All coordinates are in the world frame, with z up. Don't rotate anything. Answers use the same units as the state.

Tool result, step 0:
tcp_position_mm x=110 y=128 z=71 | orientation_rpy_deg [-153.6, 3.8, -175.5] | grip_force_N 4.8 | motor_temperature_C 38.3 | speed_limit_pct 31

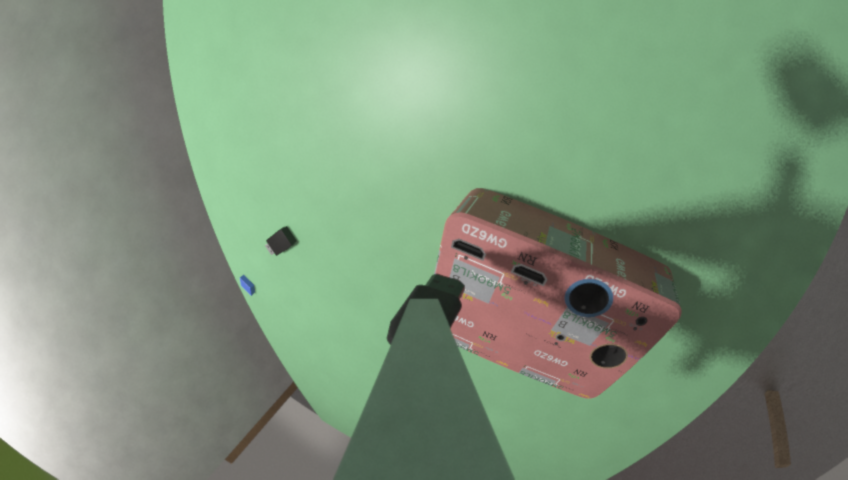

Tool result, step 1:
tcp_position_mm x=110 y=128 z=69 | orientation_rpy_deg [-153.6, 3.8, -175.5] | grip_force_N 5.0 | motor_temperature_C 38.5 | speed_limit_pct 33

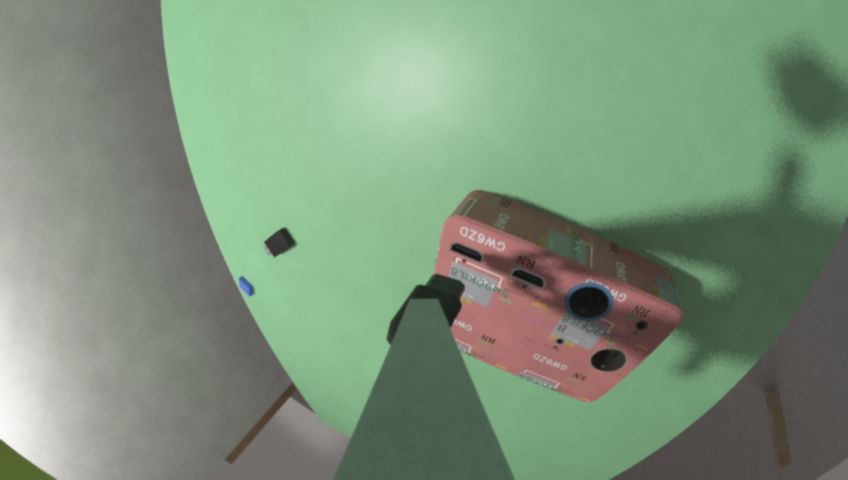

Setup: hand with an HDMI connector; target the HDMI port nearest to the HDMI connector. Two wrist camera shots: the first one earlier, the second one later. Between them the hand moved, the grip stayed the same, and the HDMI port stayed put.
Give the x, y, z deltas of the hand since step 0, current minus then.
x=0 y=0 z=-2
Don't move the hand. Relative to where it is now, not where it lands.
x=0 y=0 z=0
